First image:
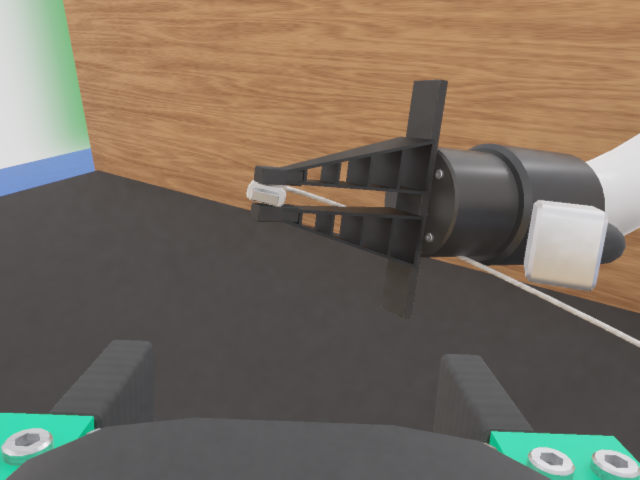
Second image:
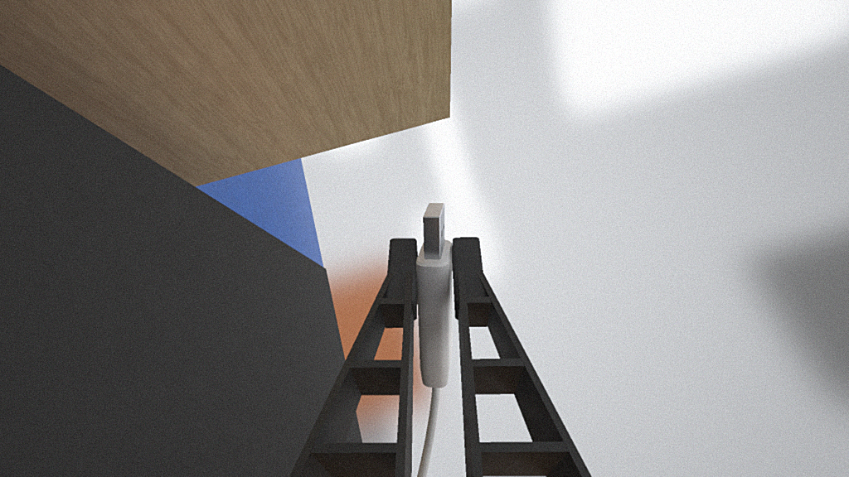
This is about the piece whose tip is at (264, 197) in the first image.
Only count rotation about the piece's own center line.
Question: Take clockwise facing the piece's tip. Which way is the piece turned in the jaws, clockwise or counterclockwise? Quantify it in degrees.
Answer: 7° clockwise
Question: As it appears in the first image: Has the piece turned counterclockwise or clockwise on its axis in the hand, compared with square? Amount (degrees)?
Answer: 7° clockwise
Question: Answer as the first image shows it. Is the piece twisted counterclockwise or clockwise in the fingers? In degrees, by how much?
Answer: 7° clockwise
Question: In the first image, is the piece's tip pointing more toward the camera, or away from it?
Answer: Toward
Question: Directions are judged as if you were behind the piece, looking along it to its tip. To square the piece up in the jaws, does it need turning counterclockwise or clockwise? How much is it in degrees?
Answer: 7° clockwise
